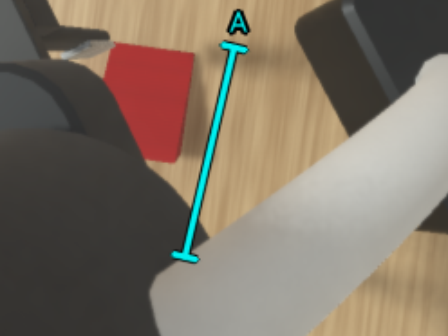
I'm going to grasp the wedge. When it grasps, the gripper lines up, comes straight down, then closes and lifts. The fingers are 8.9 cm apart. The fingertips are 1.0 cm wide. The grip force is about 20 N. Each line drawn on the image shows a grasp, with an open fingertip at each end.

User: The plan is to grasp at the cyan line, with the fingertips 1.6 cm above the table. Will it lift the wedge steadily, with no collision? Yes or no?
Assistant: No
